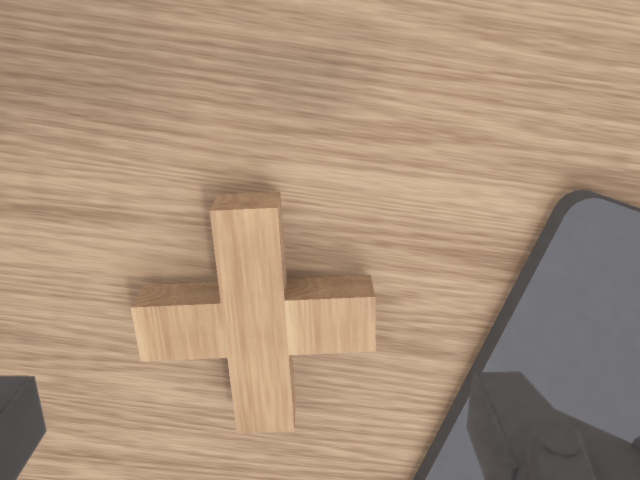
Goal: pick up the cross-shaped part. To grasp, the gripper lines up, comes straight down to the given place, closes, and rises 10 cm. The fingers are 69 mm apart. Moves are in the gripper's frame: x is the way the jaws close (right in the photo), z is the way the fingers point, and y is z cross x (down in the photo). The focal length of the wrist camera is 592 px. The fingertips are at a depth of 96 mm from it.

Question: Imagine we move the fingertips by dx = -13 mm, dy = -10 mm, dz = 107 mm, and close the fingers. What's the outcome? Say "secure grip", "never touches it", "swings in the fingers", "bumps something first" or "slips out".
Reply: never touches it

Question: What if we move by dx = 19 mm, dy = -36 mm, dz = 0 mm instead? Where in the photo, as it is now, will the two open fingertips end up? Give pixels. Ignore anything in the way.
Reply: [134, 189] and [630, 186]

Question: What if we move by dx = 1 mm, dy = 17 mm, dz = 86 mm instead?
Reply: [176, 271] and [400, 270]

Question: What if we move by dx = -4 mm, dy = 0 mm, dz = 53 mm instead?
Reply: [118, 266] and [400, 264]
